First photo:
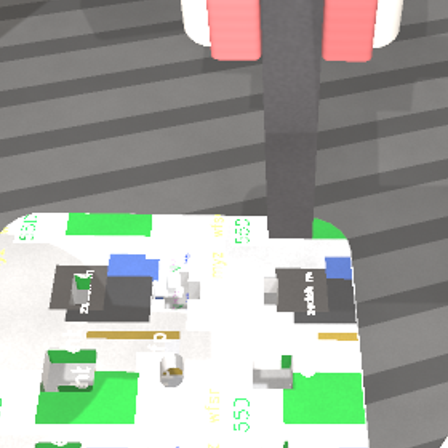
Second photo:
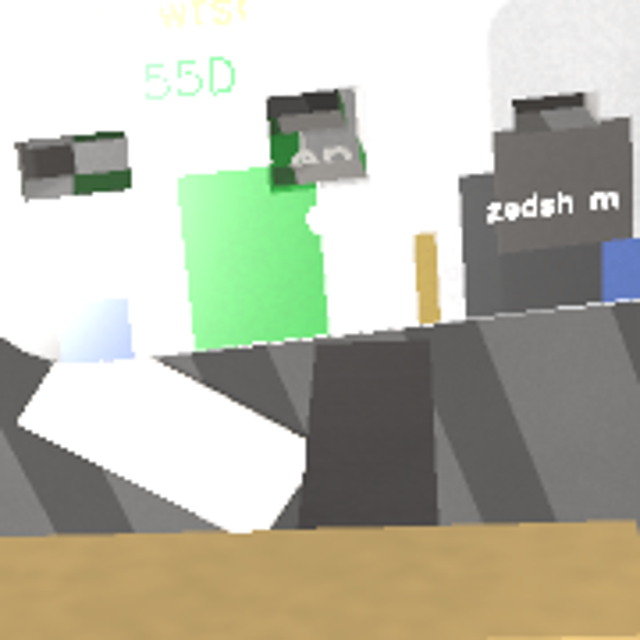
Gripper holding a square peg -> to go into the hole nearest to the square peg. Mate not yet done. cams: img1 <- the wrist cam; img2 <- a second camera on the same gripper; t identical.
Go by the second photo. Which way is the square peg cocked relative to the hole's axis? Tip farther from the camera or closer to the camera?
farther

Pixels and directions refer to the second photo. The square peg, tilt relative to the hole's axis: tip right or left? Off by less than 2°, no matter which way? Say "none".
right

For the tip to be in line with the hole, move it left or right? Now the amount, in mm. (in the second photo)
3 mm right

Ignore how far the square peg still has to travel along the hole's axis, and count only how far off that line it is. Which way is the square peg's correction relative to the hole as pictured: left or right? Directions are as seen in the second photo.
Right

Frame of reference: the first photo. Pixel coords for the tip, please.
(290, 221)

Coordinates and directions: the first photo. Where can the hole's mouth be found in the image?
(272, 370)

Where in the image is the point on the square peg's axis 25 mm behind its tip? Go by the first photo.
(290, 151)

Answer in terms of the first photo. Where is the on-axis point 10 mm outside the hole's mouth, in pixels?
(274, 351)

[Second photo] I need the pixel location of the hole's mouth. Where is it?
(317, 139)

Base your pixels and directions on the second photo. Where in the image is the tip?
(374, 392)

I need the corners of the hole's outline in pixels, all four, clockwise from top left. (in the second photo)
(265, 98), (361, 88), (367, 178), (274, 189)

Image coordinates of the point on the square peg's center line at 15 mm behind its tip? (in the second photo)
(373, 466)

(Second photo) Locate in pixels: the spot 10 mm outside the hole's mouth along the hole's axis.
(327, 166)

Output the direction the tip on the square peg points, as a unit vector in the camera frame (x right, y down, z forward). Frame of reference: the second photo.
[0.03, -0.36, 0.93]

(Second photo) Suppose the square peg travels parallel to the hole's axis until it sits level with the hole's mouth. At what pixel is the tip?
(296, 150)

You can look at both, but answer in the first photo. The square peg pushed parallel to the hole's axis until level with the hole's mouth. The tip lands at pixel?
(276, 378)

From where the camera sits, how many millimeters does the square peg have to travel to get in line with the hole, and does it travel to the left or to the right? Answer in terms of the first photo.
1 mm, to the left

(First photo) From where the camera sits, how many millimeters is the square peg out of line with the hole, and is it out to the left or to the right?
1 mm, to the right
